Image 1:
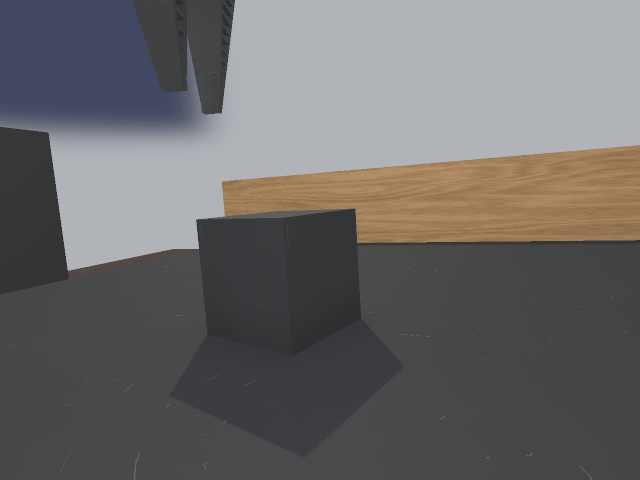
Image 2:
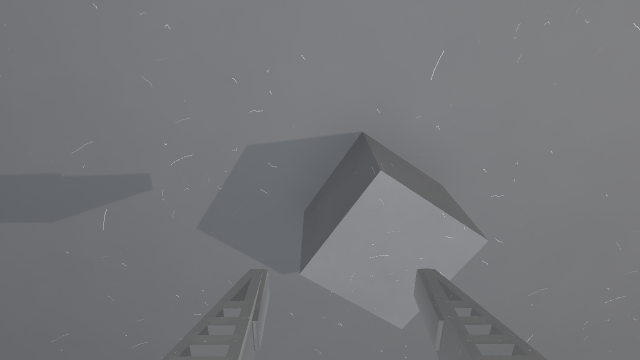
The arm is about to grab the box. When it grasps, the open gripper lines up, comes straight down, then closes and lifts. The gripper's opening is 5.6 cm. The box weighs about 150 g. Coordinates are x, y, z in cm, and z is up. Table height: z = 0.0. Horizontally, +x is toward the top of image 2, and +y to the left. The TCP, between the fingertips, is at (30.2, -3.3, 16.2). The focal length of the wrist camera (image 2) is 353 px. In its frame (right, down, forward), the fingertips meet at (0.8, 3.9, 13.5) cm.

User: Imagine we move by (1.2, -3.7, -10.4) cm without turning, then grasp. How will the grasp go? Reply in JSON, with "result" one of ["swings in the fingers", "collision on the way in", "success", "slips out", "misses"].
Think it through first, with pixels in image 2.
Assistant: Open fingertips: (346, 162) and (433, 162)
Their height above the table: 5.8 cm
Way in: clear.
The fingers overlap it by 2.9 cm from their tips.
They meet a corner or a slope.
That's too steep for friction to hold.
Answer: {"result": "slips out"}
